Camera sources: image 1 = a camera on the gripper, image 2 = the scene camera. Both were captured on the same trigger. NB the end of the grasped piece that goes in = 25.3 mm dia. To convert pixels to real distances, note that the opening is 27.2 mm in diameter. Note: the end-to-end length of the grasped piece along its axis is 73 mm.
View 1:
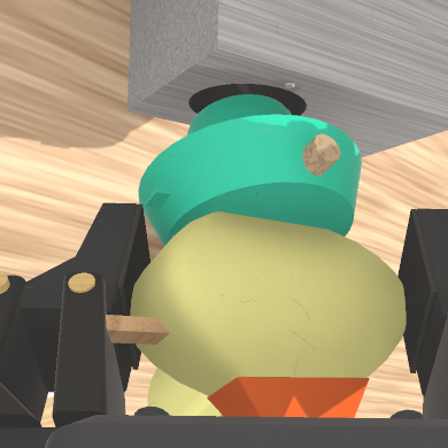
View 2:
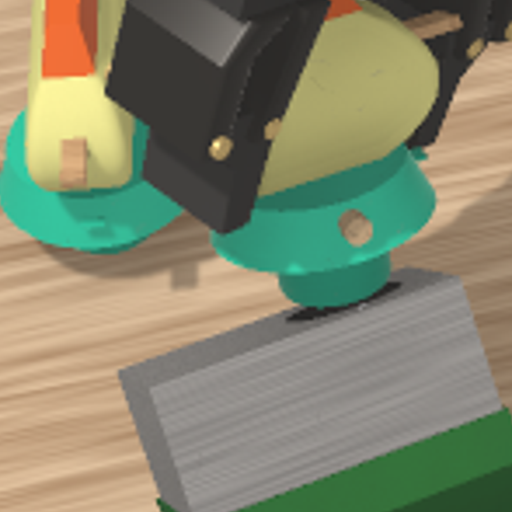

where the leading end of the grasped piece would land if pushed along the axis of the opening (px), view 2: (343, 300)

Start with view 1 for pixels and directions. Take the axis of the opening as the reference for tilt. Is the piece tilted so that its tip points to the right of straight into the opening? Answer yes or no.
no

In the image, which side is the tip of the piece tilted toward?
Left

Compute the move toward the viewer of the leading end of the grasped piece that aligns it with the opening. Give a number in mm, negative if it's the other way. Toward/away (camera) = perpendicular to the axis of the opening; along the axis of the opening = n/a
+1.7

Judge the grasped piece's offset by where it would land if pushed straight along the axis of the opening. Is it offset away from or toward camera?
Away
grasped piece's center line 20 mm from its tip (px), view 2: (320, 200)
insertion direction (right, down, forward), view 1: [0.01, -1.00, 0.08]
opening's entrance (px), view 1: (247, 106)
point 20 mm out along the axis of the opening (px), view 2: (315, 216)
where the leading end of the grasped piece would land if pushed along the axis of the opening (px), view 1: (240, 108)
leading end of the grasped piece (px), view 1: (240, 129)
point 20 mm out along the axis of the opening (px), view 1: (246, 191)
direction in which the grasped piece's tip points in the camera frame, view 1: [-0.18, -0.90, 0.40]
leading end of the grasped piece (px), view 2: (336, 279)
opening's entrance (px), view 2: (344, 301)
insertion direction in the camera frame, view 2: [0.30, 0.94, 0.17]

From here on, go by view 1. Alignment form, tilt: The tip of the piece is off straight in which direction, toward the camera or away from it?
The tip is off straight by 19.6° away from the camera.

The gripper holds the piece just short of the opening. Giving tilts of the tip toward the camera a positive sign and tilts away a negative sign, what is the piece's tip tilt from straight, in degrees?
-19.6°

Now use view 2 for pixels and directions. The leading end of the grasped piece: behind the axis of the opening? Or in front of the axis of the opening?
behind

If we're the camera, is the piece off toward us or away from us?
away from us
